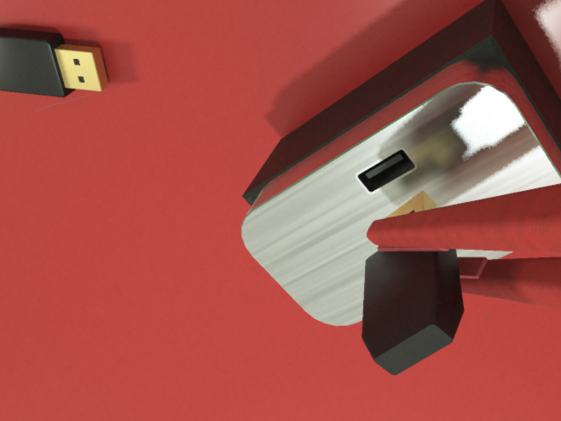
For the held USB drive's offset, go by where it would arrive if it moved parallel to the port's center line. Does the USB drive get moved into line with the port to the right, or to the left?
left

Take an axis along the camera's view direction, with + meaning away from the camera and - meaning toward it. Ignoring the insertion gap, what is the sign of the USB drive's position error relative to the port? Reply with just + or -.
+

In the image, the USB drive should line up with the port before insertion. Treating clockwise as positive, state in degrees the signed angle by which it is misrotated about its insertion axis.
-5°

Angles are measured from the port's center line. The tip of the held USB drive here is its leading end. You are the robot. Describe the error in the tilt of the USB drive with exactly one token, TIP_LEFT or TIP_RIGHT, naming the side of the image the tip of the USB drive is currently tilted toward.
TIP_LEFT

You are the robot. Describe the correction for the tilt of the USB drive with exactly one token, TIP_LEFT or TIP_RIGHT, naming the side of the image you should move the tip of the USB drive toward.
TIP_RIGHT
